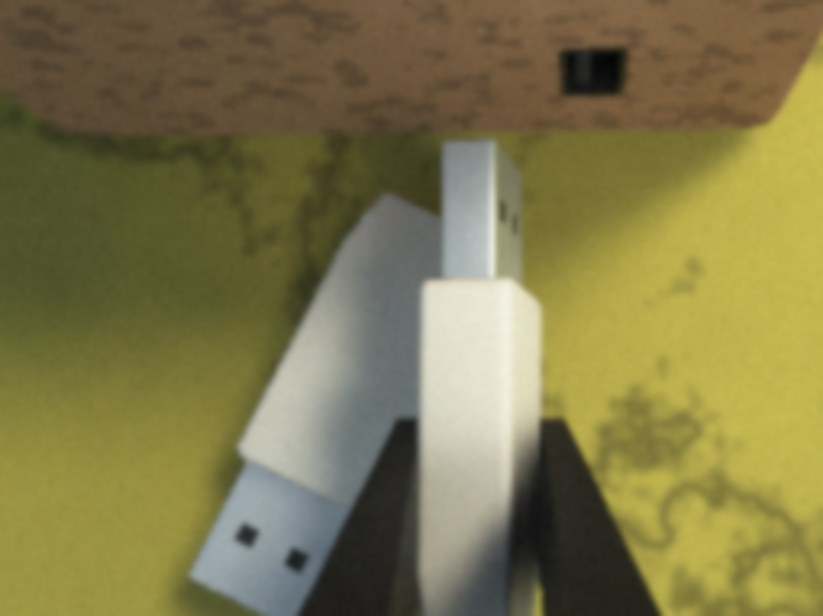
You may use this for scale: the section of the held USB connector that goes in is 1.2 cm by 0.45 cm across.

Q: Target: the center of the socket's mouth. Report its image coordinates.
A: (593, 73)
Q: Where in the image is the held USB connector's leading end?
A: (483, 156)
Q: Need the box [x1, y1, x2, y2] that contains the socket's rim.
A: [566, 49, 622, 94]
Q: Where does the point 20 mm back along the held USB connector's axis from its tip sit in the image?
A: (482, 385)
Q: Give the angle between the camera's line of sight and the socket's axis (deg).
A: 71
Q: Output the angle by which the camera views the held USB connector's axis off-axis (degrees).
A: 75
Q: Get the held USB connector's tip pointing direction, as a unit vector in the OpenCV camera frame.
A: [-0.01, -0.97, 0.23]
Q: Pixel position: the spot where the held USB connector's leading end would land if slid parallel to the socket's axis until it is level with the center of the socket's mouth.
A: (484, 72)
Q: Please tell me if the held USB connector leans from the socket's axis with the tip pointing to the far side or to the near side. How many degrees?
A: 0°
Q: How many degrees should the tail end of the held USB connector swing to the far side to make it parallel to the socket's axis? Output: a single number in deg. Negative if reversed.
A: 0
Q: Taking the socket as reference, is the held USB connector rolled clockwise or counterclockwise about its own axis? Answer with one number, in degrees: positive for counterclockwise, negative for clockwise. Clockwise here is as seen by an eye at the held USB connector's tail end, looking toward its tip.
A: +9
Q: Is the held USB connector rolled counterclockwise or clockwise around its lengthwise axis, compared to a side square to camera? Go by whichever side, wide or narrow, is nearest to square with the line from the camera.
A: counterclockwise
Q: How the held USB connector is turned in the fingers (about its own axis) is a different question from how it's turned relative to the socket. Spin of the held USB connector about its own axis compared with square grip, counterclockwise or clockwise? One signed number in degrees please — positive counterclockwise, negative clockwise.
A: +13
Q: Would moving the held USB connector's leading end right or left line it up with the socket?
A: right
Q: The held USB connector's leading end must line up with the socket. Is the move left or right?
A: right
